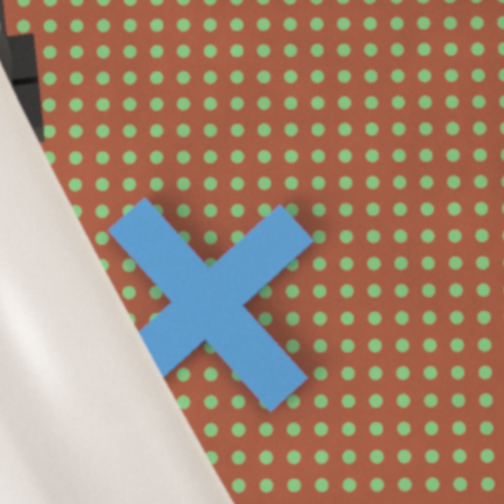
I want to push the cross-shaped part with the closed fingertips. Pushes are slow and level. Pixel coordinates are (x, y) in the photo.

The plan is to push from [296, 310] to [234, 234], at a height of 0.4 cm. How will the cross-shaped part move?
It slides, and turns counterclockwise by about 30° (seen from above).
